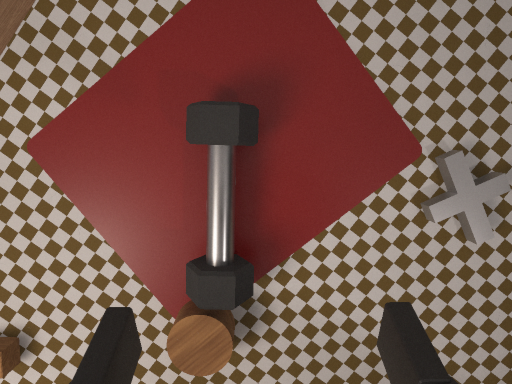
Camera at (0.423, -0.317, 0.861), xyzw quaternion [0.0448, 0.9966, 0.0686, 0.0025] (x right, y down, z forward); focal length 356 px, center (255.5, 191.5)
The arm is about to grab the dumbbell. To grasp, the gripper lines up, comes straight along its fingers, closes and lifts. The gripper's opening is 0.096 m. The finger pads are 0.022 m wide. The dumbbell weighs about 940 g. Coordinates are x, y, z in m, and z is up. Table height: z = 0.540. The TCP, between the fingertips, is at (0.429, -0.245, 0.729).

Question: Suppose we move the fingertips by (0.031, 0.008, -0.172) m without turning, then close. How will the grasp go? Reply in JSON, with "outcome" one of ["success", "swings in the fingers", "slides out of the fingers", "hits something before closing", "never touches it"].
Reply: {"outcome": "success"}

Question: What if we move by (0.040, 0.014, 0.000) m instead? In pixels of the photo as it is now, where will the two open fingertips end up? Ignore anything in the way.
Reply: (44, 370) and (283, 365)

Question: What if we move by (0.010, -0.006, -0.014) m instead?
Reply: (123, 300) and (346, 296)
